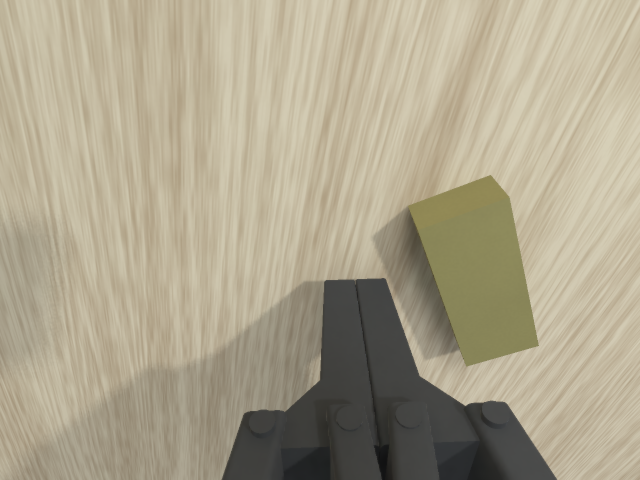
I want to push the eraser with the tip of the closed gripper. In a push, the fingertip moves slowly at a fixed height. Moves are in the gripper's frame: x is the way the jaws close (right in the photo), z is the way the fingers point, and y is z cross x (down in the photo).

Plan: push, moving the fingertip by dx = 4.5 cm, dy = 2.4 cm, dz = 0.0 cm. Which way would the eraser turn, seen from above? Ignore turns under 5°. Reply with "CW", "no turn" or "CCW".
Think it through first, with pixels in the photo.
The push goes from [354, 302] to [500, 356].
In the photo, it goes mostly right.
The center of mass is at [477, 280].
The push's line passes below the center of mass.
Pushing right, below the center of mass, turns it counterclockwise.
Answer: CCW

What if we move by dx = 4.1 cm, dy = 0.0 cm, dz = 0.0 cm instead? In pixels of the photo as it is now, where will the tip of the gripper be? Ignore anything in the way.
[506, 296]

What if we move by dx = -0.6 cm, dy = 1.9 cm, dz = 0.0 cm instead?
[331, 351]
